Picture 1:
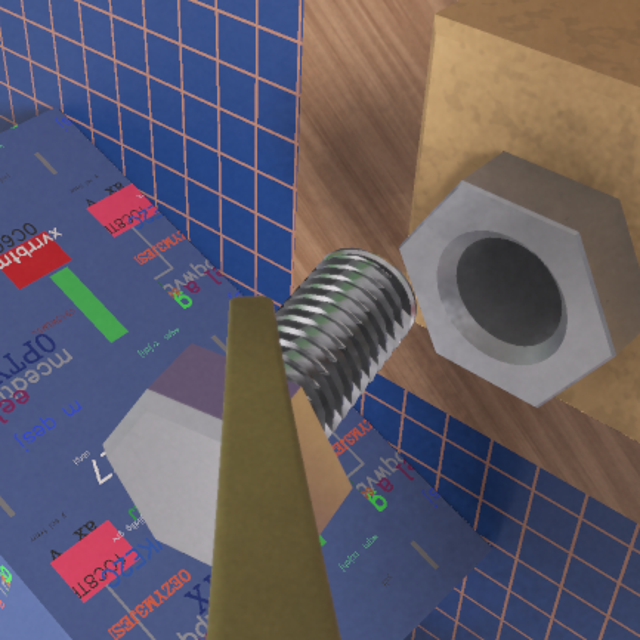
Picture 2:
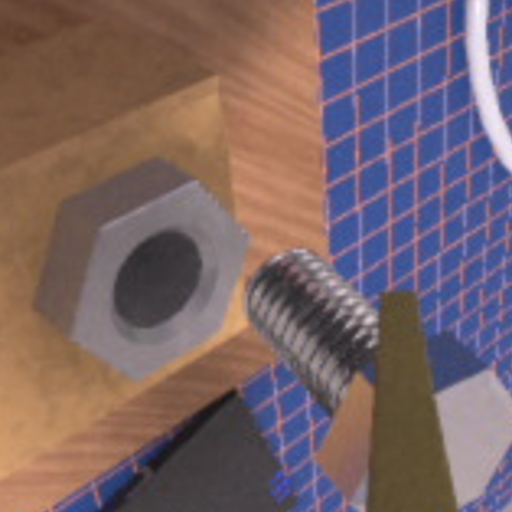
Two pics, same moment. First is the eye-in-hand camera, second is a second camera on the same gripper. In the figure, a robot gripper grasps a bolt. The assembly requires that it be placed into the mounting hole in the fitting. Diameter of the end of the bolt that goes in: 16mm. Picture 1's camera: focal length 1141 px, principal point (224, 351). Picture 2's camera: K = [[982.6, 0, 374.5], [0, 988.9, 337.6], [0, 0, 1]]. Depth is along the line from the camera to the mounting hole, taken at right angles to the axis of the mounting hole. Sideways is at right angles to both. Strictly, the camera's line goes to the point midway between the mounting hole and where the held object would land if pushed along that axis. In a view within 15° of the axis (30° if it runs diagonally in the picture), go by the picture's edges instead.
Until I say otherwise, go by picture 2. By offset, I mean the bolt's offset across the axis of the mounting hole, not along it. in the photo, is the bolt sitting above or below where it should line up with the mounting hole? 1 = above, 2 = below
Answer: 1

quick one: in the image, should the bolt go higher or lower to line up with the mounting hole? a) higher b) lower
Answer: b

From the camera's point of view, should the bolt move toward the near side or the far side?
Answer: Toward the near side.

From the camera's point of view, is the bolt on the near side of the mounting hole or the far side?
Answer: The far side.

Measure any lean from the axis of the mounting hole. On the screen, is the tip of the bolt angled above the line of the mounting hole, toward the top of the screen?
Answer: Yes

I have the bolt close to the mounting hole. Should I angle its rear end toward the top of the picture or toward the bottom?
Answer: Top

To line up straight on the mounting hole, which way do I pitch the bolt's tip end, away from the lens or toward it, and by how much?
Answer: Toward the lens, 7°
